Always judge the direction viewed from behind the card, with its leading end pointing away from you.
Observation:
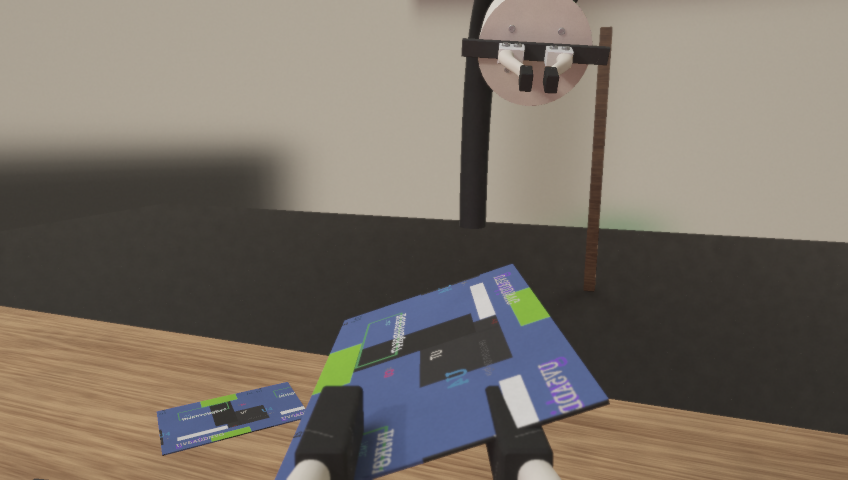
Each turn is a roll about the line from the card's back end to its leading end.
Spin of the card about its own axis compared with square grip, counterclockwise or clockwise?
Counterclockwise
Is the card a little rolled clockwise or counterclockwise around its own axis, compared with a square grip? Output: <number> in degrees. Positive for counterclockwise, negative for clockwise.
19
